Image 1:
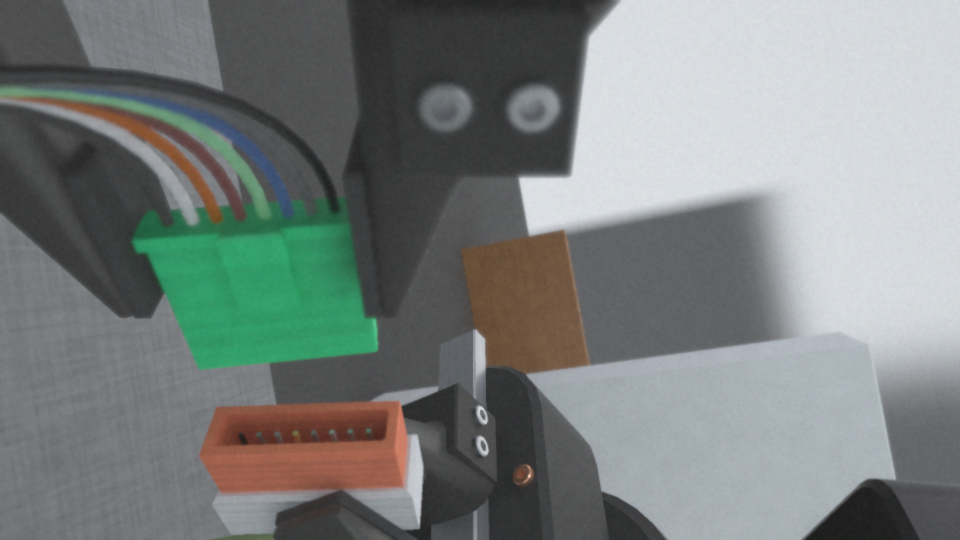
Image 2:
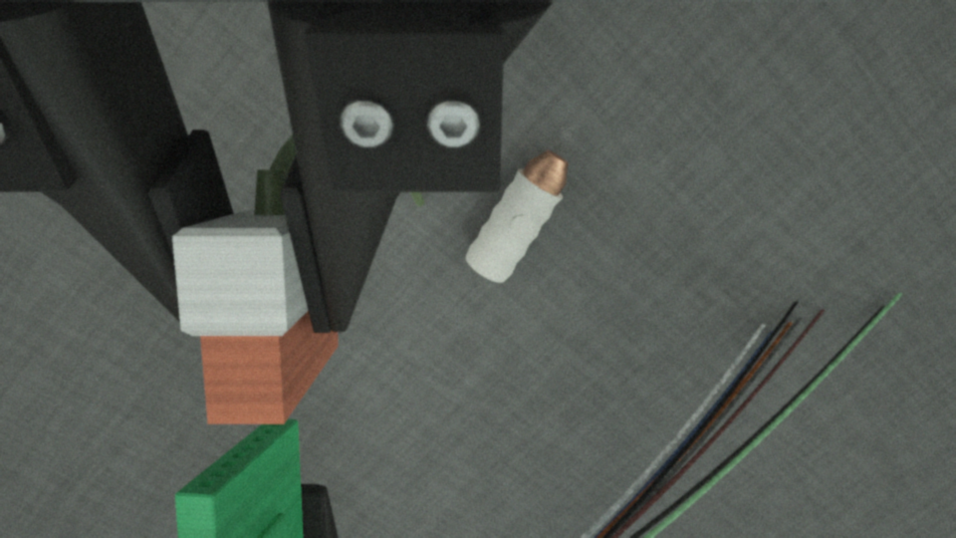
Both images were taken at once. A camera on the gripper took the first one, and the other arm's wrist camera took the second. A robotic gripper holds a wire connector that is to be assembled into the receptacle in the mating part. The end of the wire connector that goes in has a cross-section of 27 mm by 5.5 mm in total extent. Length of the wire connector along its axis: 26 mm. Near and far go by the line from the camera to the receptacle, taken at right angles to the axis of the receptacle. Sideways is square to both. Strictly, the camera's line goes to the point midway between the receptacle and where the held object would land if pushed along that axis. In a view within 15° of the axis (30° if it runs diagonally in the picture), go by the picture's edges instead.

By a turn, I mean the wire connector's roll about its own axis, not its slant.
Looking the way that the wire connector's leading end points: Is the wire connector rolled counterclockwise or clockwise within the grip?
Counterclockwise
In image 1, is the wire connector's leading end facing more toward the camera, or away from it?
Away
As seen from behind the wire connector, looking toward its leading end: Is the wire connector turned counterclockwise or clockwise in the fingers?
Counterclockwise
